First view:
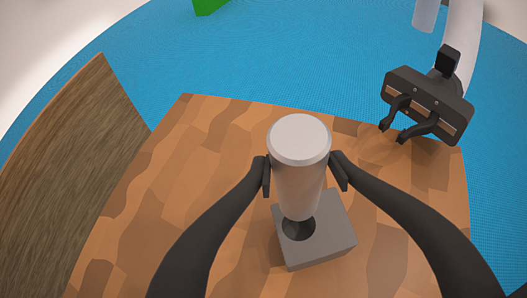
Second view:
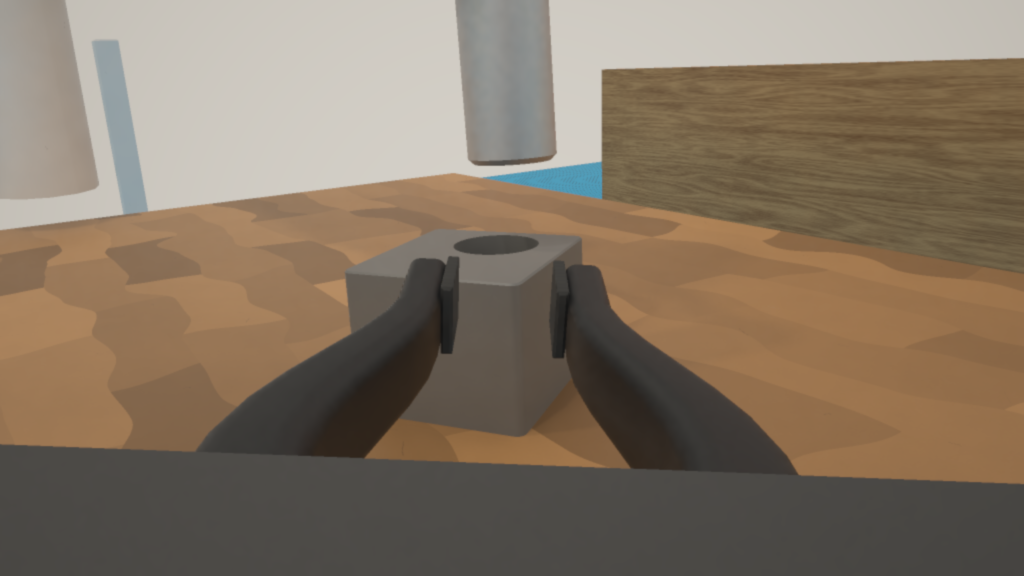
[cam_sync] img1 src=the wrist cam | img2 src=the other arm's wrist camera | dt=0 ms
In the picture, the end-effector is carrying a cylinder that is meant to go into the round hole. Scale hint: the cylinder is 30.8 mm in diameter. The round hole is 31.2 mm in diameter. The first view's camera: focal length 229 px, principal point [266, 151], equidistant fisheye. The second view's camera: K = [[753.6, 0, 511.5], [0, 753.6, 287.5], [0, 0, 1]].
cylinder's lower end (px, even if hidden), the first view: [298, 203]
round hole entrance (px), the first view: [298, 224]
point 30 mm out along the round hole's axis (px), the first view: [299, 213]
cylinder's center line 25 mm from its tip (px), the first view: [298, 191]
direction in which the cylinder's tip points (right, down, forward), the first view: [0.12, 0.54, 0.83]
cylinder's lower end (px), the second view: [512, 161]
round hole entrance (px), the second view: [496, 244]
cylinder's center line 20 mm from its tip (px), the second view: [508, 102]
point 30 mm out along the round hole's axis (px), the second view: [492, 161]
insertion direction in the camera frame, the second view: [0.04, 0.96, 0.28]
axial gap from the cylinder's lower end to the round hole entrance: 30.2 mm
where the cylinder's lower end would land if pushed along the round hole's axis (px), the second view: [515, 246]
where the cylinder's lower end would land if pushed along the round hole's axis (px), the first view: [297, 216]

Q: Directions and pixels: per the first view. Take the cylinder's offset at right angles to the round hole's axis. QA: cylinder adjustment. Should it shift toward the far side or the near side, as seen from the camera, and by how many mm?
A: Near side, 8.4 mm

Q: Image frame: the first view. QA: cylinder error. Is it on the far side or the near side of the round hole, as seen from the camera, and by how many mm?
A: Far side, 8.4 mm

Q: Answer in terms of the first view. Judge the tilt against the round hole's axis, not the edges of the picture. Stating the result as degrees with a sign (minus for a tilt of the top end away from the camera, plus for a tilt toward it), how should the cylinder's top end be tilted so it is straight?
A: -2.8°

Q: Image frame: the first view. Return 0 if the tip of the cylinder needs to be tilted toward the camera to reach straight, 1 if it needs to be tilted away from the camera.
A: 0

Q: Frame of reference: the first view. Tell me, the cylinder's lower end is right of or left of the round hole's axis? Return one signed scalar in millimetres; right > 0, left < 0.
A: -1.3

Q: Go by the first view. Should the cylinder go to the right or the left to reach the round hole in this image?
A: The right

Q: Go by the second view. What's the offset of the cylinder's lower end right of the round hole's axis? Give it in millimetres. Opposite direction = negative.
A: +7.0

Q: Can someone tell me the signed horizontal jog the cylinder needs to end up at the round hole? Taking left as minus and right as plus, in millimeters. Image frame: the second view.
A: -7.0 mm
